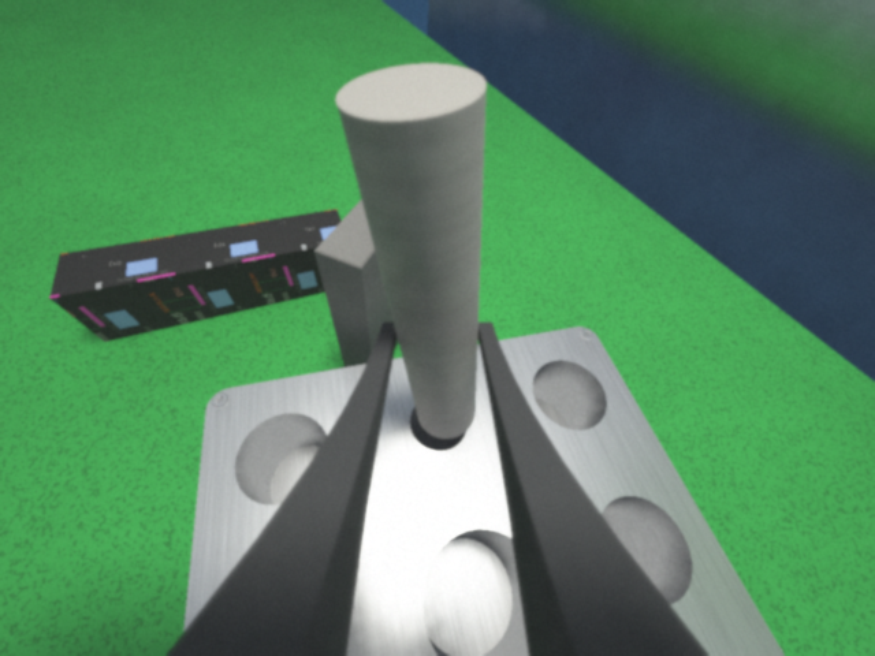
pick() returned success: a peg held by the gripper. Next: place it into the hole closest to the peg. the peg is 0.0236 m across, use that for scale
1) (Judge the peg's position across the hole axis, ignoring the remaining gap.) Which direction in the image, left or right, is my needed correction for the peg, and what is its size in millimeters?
Left, 2 mm
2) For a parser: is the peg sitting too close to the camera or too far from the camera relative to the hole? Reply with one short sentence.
It is too far from the camera.
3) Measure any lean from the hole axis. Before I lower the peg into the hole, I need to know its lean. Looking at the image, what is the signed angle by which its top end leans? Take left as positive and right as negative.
10°
